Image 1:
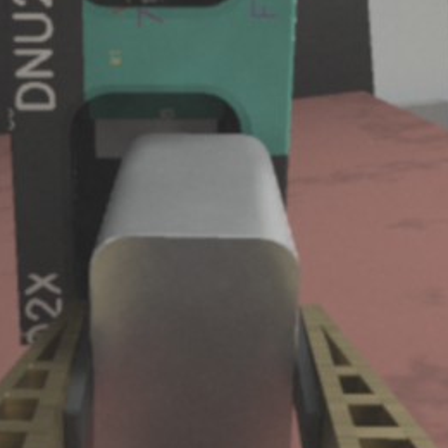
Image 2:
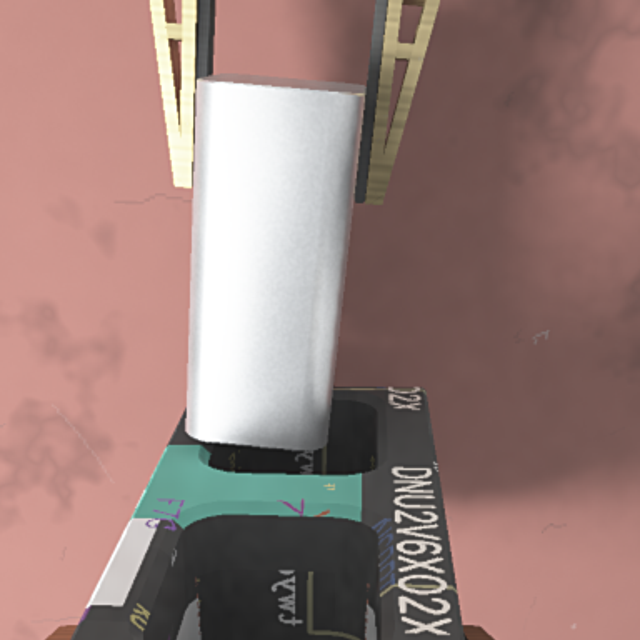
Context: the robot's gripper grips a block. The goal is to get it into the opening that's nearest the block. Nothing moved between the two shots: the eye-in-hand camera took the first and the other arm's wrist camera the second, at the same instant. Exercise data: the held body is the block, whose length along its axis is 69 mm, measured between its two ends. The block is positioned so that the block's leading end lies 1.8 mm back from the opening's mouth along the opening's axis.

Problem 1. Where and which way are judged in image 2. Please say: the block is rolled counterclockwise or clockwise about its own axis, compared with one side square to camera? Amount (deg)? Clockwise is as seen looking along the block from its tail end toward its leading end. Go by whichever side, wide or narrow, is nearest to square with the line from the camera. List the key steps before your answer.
Across its leading end, its midline runs from x=197, y=404 to x=329, y=418
Square to the camera, that would run from x=197, y=406 to x=329, y=416
So it's rolled about 4° clockwise
Answer: clockwise, 4 deg

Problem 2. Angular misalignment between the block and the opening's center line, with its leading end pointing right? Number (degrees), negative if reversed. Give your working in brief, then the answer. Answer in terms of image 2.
Leading end at x=263, y=411
50 mm back along its center line: x=280, y=183
If it were straight, that would be at x=260, y=182
The difference has a component of 20.3 px right
At about 4.76 px/mm, that's 20.3 / 4.76 = 4.3 mm
Its tail end leans asin(4.3 / 50) = 5° that way, so its leading end points left
Answer: -5

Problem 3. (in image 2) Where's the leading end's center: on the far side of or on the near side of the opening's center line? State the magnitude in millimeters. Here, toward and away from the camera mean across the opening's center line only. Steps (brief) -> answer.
Image 2: leading end at x=263, y=411, opening at x=297, y=427
Image 1: leading end at x=195, y=237, opening at x=156, y=212
Let g be the gap along the axis, d the offset away from image 2's camera, and s the offset to the right in image 2
s ≈ -7.9 mm
In image 2 it looks 3.7 mm out along the axis: 0.94 g + 0.35 d + 0.01 s = 3.7
In image 1 it looks 6.7 mm out along the axis: 0.29 g + 0.96 d - 0.06 s = 6.7
Solving: g = 1.8 mm, d = 5.9 mm
Answer: far side, 5.9 mm
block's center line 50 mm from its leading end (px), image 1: x=193, y=328
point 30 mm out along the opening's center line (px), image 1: x=163, y=257
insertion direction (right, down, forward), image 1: [-0.06, -0.33, 0.94]
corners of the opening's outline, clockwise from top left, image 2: x=232, y=390, x=377, y=392, x=378, y=473, x=201, y=468
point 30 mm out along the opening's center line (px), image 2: x=298, y=294
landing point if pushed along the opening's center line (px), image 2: x=263, y=418
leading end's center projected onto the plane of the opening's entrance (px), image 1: x=194, y=234

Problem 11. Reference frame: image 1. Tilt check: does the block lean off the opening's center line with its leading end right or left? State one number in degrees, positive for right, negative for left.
5

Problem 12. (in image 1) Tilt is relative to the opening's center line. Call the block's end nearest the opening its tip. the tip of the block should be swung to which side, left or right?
left
